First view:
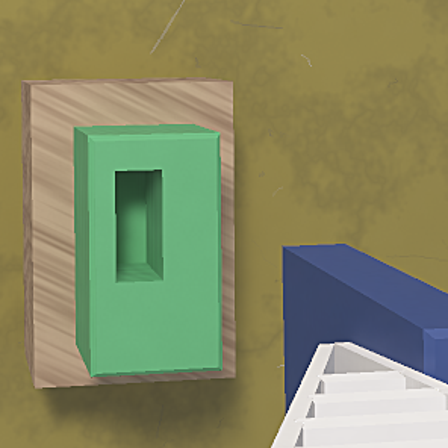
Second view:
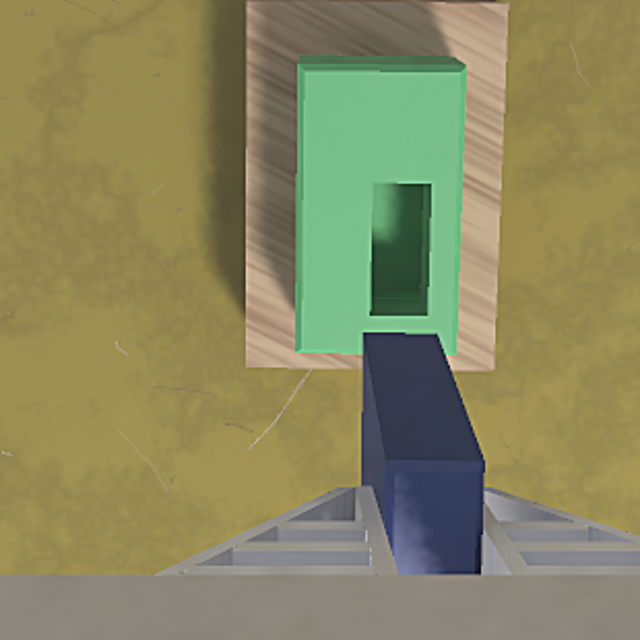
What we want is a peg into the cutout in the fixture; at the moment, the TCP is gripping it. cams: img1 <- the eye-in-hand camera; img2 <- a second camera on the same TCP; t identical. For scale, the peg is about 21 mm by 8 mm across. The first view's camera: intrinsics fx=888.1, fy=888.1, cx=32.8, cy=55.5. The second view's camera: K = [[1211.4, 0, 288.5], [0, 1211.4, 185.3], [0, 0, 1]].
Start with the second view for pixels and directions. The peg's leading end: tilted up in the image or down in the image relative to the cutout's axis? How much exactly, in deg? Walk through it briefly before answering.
Leading end at x=397, y=422
30 mm back along its center line: x=427, y=559
If it were straight, that would be at x=421, y=554
The difference has a component of 4.9 px down in the image
At about 10.92 px/mm, that's 4.9 / 10.92 = 0.4 mm
Its tail end leans asin(0.4 / 30) = 1° that way, so its leading end points up in the image
Answer: 1° up
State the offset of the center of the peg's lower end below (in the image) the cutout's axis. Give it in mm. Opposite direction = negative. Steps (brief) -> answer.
Leading end at x=397, y=422, cutout at x=400, y=250
Gap along the axis ≈ 72.5 mm
Pushed straight in, it lands at x=368, y=262
Its miss has a component of 12.5 px down in the image
Scale that way ≈ 5.79 px/mm
Offset = 12.5 / 5.79 = 2.2 mm
Answer: 2.2
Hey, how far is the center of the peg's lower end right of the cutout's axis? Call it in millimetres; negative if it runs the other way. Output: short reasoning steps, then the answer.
Leading end at x=397, y=422, cutout at x=400, y=250
Gap along the axis ≈ 72.5 mm
Pushed straight in, it lands at x=368, y=262
Its miss has a component of 31.9 px left
Scale that way ≈ 5.96 px/mm
Offset = 31.9 / 5.96 = 5.4 mm
Answer: -5.4
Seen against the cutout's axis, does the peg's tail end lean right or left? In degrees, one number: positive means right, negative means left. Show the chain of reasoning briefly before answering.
Leading end at x=397, y=422
30 mm back along its center line: x=427, y=559
If it were straight, that would be at x=421, y=554
The difference has a component of 5.9 px right
At about 11.78 px/mm, that's 5.9 / 11.78 = 0.5 mm
Its tail end leans asin(0.5 / 30) = 1° that way, so its leading end points left
Answer: 1
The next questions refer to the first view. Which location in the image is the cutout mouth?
x=139, y=226
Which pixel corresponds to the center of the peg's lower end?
x=313, y=328
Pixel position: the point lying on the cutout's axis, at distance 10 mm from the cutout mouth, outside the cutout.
x=150, y=236
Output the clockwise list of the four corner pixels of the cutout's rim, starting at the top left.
x=114, y=170, x=162, y=169, x=163, y=280, x=116, y=282
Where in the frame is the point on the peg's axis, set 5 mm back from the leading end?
x=330, y=341
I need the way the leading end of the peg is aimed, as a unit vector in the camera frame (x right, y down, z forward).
[-0.09, 0.00, 1.00]
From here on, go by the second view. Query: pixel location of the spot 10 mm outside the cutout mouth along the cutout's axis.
x=405, y=264
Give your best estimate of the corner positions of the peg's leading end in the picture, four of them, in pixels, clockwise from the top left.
x=368, y=336, x=430, y=336, x=426, y=506, x=366, y=506
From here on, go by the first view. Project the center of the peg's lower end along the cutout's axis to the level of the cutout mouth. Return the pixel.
x=164, y=214
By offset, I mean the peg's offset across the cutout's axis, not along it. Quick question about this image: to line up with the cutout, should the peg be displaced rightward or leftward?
It should be displaced leftward.
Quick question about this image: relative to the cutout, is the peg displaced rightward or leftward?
It's displaced rightward.
